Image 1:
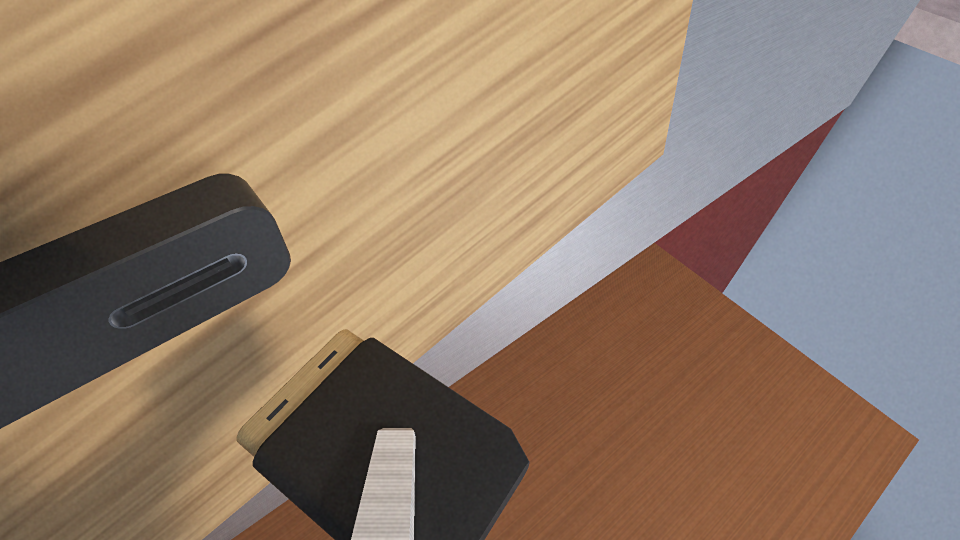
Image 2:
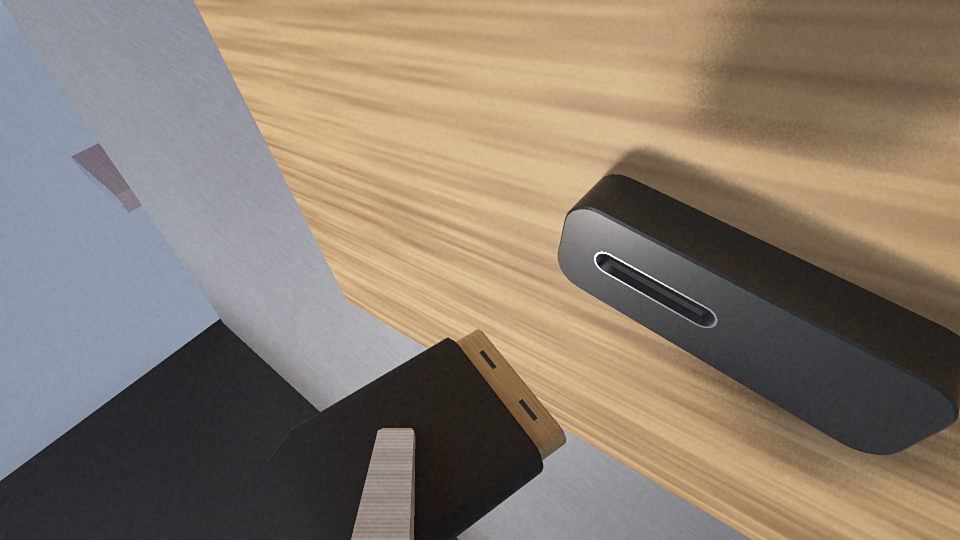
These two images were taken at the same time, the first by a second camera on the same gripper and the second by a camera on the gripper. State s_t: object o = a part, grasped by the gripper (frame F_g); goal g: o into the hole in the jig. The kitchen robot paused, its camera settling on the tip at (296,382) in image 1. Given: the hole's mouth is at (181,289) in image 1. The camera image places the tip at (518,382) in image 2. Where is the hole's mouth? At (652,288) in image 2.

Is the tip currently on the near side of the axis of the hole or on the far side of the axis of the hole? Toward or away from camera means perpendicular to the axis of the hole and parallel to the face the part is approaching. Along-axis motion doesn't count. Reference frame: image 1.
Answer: Near side
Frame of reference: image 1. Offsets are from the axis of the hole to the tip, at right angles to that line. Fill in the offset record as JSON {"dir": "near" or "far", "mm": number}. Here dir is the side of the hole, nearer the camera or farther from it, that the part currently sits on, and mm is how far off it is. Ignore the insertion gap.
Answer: {"dir": "near", "mm": 1}
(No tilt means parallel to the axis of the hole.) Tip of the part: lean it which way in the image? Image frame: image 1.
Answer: Right
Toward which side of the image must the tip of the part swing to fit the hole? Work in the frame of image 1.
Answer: Right
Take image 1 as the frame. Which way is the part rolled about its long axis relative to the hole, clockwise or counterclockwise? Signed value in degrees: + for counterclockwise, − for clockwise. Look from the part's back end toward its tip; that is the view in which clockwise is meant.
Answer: +0.5
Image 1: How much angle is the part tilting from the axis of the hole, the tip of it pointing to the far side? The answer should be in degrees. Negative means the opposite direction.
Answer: +1.4
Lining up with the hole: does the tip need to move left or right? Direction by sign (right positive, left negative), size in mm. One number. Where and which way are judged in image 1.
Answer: -10
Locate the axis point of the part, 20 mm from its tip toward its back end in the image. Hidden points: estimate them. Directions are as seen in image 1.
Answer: (368,437)
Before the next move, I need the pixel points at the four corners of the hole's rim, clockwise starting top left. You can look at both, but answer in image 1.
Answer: (106,315), (238,251), (247,267), (121,330)
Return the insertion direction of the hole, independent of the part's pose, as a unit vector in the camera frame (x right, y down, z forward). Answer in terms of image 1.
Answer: [-0.63, -0.61, 0.48]
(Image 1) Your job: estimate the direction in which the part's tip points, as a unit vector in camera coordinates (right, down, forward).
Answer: [-0.82, -0.45, 0.36]
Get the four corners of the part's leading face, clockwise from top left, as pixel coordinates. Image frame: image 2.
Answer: (477,324), (568,435), (564,446), (477,338)
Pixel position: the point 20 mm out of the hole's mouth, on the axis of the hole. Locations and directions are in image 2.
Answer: (609,346)
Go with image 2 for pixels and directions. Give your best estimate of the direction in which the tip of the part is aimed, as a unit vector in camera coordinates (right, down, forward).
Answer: [0.82, -0.45, 0.36]
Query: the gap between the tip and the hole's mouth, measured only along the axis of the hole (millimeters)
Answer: 39
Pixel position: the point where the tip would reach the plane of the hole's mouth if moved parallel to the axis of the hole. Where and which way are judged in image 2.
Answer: (612,268)
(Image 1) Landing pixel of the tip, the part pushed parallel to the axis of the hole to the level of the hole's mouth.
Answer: (224,266)
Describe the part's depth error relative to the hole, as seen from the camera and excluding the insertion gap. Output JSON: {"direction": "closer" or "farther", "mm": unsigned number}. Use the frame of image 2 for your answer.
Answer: {"direction": "farther", "mm": 3}
